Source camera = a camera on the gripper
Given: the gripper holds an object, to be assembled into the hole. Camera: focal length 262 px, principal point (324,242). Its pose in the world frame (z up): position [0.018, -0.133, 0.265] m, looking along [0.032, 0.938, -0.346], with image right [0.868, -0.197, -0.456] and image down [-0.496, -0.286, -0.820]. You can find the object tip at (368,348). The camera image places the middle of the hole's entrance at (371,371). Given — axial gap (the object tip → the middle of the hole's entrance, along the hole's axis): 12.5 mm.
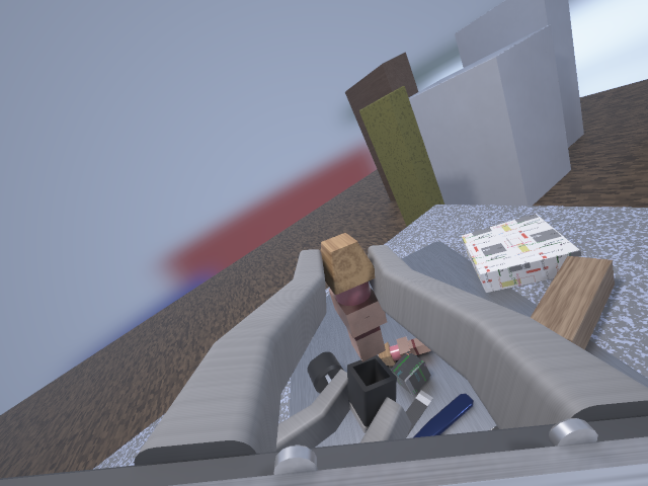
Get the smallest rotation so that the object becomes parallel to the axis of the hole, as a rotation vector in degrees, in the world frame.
[-3, 13, 1]

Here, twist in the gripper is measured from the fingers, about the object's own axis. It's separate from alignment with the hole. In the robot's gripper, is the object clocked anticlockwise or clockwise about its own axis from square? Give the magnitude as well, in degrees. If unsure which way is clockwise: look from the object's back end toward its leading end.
14° anticlockwise

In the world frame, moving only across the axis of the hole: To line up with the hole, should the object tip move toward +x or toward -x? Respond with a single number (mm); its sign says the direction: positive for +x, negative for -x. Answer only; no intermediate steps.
0

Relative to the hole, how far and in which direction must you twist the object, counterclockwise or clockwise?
Twist it 5° counterclockwise.

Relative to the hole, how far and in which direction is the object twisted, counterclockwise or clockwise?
It's twisted 5° clockwise.

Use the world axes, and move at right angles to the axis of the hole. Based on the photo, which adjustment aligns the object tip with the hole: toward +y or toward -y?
-y

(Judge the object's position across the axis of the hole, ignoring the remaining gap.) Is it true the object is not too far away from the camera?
No

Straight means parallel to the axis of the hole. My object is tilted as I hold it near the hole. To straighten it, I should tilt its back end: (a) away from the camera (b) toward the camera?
a

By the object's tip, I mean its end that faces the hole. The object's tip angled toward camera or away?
away

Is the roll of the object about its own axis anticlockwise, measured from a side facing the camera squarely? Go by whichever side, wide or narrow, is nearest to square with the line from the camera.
Yes

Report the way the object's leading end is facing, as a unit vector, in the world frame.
[-0.19, 0.05, -0.98]

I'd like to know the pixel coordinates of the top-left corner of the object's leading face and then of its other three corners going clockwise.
(352,345), (373,335), (385,350), (362,361)

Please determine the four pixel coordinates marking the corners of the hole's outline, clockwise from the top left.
(352,366), (375,358), (390,376), (366,386)

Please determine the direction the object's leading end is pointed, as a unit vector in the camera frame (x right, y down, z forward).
[0.27, 0.88, 0.38]

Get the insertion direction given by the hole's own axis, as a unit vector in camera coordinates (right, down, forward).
[0.06, 0.95, 0.30]

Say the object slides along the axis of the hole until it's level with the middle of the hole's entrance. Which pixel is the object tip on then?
(368,368)

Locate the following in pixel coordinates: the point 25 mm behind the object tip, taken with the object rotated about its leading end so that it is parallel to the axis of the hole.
(367,302)
